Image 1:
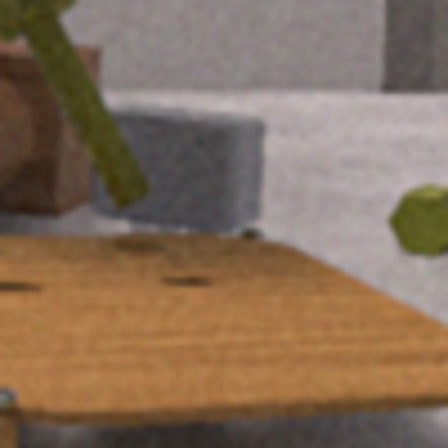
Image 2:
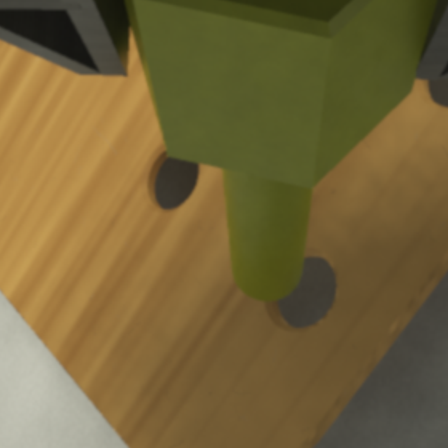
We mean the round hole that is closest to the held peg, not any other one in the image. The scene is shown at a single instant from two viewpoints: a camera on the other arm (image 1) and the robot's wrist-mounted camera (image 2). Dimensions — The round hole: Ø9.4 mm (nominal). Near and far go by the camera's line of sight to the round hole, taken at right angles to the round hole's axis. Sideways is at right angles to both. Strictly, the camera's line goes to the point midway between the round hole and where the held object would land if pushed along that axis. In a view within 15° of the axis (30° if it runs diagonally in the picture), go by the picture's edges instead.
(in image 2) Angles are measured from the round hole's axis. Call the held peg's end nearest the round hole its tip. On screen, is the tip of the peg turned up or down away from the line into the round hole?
down
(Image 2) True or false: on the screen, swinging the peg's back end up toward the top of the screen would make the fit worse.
True
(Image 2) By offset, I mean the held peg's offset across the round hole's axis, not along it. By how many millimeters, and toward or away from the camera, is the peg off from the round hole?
0.8 mm toward the camera.
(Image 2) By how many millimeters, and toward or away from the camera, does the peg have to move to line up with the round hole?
0.8 mm away from the camera.
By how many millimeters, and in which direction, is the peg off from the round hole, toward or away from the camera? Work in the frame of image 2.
0.8 mm toward the camera
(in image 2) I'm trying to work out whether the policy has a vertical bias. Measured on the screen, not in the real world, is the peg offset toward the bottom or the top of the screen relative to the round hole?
Top
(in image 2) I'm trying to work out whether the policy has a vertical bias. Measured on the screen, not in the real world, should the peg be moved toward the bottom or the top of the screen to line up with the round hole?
Bottom
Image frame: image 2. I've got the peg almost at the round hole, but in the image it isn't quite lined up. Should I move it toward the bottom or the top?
bottom
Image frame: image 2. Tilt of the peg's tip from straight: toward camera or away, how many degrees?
Away, 29°
